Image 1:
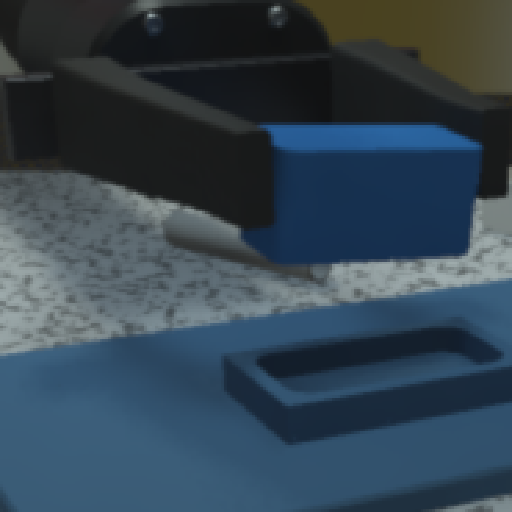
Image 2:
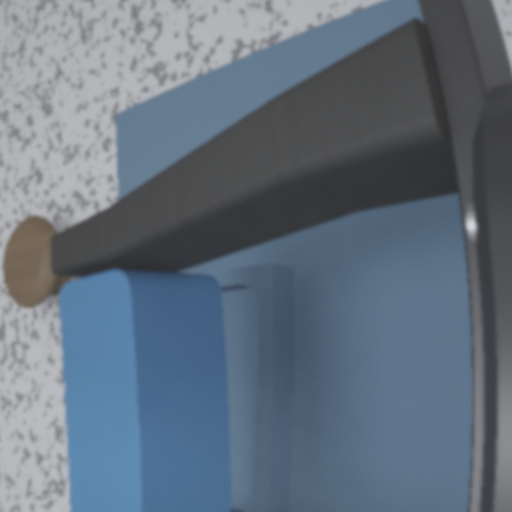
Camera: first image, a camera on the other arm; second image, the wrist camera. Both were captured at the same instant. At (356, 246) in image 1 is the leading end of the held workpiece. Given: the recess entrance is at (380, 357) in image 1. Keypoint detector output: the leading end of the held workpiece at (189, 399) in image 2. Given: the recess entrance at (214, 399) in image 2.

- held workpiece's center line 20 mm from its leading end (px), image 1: (364, 155)
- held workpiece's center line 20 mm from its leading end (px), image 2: (114, 406)
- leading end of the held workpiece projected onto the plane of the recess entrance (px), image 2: (254, 400)
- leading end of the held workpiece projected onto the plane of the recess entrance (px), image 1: (356, 341)
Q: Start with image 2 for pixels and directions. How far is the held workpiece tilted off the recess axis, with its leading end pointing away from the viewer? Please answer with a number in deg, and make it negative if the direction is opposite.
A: -3
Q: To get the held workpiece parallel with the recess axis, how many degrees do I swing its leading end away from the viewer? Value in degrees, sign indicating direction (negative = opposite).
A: 3
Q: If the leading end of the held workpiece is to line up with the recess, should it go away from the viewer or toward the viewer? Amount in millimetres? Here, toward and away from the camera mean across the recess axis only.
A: away, 12 mm
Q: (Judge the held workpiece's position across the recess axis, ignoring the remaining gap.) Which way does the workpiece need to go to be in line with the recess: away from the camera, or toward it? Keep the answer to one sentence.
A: It needs to go away from the camera.
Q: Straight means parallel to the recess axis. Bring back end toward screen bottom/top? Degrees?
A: Toward screen top, 5°
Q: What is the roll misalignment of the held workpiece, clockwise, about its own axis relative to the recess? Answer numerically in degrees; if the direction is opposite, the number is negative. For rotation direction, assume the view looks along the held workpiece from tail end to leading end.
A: -1
